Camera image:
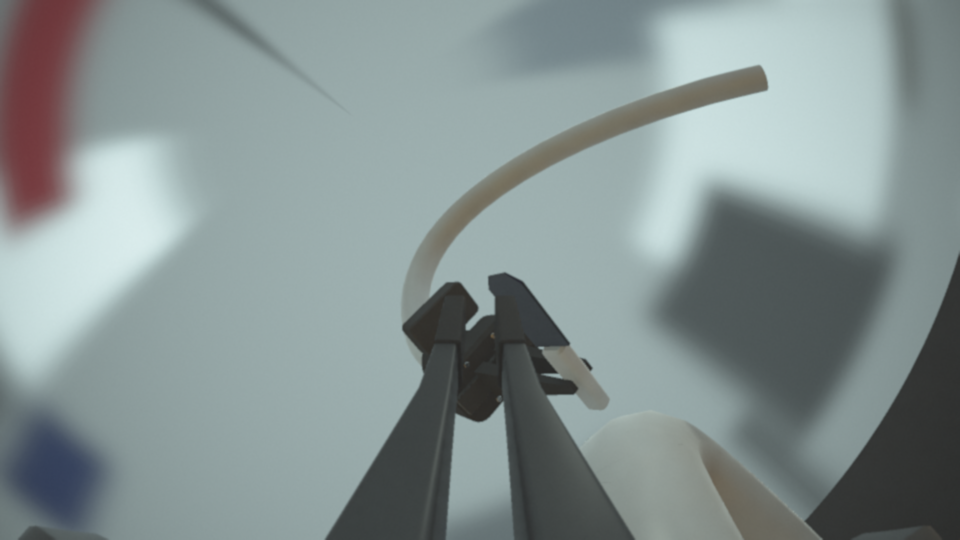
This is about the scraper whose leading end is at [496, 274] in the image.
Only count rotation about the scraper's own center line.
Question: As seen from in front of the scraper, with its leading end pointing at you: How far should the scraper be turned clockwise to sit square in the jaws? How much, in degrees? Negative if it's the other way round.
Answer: 10
